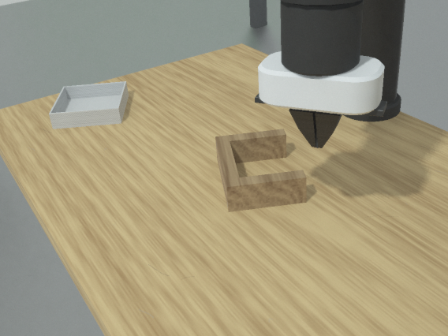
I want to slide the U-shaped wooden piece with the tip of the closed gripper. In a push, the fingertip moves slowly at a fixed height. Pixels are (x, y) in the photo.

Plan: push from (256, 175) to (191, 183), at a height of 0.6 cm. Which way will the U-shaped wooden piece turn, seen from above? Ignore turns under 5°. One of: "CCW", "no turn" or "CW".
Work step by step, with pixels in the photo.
In the photo, it goes mostly left.
The center of mass is at (248, 168). Projected to the push's height, it's at (248, 176).
The push's line passes through the center of mass.
Pushing left, through the center of mass, slides it with almost no turn.
Answer: no turn
